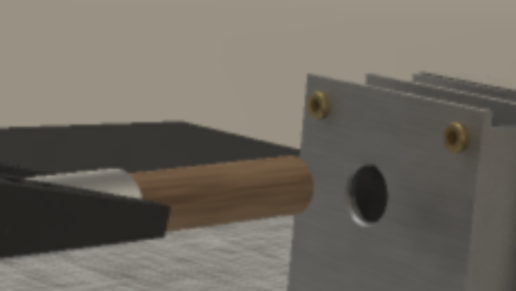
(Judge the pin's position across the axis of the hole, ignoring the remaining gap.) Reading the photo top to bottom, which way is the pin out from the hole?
Toward the top

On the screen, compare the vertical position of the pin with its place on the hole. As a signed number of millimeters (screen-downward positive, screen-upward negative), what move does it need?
+2 mm

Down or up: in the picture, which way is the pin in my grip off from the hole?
up

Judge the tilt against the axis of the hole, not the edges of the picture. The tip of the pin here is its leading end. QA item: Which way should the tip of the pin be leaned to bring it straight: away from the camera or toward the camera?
The tip should be leaned 8° toward the camera.

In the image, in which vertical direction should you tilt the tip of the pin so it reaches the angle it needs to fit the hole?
Down

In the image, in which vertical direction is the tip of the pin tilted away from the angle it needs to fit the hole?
Up

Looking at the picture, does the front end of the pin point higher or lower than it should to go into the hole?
higher
